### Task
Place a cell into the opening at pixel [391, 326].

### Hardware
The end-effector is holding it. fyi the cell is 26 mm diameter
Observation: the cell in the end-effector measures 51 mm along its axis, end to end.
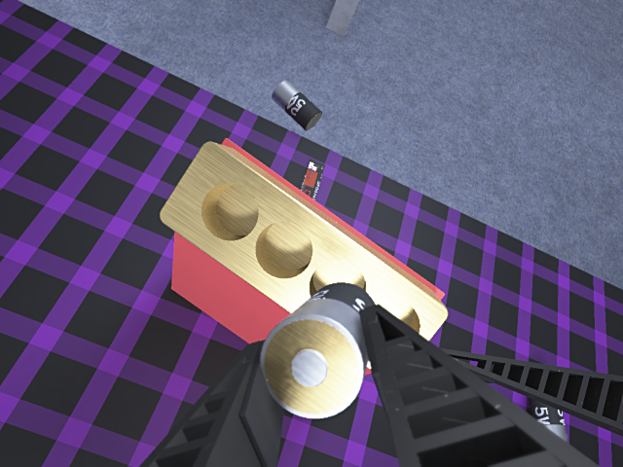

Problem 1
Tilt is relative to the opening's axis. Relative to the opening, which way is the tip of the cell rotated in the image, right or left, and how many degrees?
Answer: Right, 7.3 degrees

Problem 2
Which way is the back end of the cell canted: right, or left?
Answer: It's canted left.

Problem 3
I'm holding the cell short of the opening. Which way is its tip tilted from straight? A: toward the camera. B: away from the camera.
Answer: B

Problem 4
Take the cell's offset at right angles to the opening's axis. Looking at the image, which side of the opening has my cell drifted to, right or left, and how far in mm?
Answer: Left, 19 mm

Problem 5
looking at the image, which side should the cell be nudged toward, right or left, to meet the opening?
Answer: right

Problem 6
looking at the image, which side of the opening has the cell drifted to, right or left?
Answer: left

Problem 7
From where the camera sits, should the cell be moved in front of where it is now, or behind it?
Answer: behind

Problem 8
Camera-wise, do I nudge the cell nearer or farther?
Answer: farther
